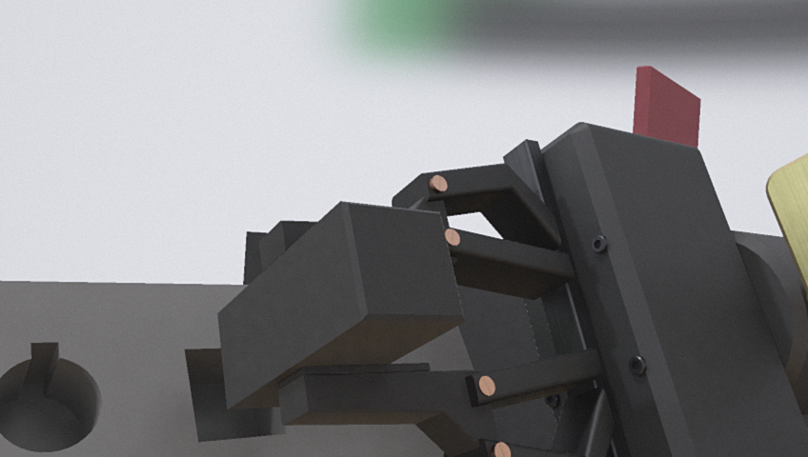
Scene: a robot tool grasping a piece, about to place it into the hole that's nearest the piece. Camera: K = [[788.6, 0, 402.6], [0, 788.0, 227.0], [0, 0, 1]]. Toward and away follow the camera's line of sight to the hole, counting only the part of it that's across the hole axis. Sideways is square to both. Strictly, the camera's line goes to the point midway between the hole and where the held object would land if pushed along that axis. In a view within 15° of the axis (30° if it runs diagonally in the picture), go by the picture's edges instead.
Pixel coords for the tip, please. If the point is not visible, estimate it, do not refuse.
[266, 360]

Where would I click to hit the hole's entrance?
[239, 391]

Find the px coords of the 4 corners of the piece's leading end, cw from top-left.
[220, 318], [299, 319], [311, 401], [229, 406]

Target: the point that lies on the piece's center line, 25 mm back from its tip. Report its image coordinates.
[313, 327]

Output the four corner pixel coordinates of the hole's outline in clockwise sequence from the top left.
[184, 349], [274, 346], [293, 433], [198, 442]

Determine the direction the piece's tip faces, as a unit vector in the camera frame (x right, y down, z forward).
[-0.55, 0.42, 0.72]

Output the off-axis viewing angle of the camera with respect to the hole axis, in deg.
32

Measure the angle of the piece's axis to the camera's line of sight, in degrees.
30

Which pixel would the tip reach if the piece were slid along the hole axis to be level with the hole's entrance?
[239, 395]

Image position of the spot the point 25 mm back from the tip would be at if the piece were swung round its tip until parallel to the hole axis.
[305, 309]

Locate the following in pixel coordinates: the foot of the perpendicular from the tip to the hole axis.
[265, 356]

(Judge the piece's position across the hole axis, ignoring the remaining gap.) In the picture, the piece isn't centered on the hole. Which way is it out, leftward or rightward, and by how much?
Rightward, 1 mm

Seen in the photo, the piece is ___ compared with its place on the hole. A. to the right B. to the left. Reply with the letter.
A

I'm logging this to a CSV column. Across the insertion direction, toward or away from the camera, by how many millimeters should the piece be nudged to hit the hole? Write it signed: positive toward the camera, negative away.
-1

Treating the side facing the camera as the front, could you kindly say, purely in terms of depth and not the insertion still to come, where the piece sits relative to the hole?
In front of it

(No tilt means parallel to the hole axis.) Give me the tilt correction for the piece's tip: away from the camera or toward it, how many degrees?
Toward the camera, 6°

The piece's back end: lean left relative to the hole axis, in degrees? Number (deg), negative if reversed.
-9

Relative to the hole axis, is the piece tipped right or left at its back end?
right
